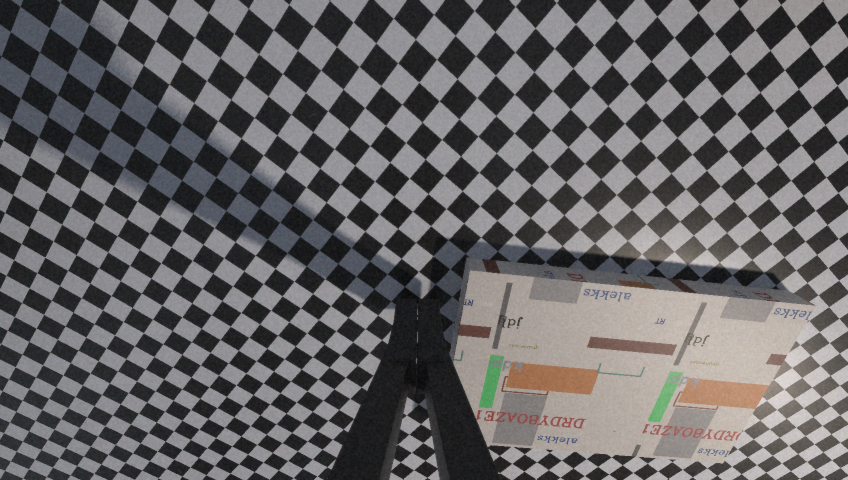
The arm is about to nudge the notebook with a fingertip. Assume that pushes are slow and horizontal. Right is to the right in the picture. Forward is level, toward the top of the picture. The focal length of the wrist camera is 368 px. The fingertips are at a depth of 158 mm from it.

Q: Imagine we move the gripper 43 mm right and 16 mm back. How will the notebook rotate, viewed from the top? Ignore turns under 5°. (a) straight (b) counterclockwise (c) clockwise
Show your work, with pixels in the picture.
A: The push goes from (417, 313) to (515, 342).
In the picture, it goes mostly right.
The center of mass is at (605, 369).
The push's line passes through the center of mass.
Pushing right, through the center of mass, slides it with almost no turn.
Answer: a

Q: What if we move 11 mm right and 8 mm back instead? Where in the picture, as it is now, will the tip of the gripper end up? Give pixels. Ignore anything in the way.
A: (442, 329)

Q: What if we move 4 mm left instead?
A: (409, 313)

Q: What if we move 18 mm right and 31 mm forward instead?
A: (463, 246)
